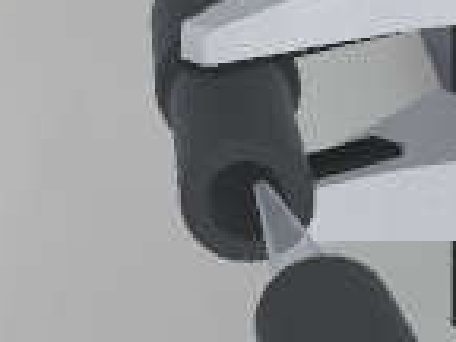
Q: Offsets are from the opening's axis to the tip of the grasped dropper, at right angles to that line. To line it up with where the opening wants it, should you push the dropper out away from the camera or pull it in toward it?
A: Push out

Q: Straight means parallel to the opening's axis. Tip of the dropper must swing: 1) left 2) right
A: 2

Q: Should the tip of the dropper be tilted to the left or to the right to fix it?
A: The tip should be tilted to the right.

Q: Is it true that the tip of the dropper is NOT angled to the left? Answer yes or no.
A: no

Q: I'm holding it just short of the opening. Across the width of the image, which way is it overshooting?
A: To the right.

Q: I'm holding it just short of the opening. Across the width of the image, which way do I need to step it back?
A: To the left.
